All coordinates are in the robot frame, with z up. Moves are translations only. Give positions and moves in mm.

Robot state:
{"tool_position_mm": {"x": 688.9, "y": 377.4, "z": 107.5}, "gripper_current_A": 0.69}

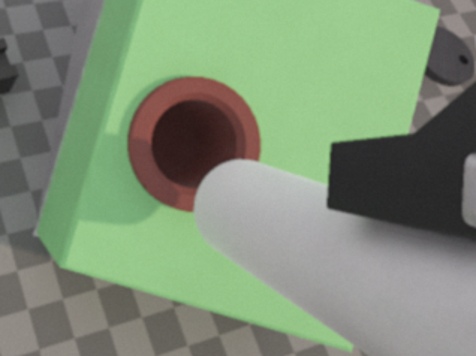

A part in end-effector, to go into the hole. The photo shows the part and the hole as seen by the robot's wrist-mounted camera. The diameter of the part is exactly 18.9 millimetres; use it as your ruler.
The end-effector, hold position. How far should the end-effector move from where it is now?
{"x": 0.0, "y": 0.0, "z": 0.0}
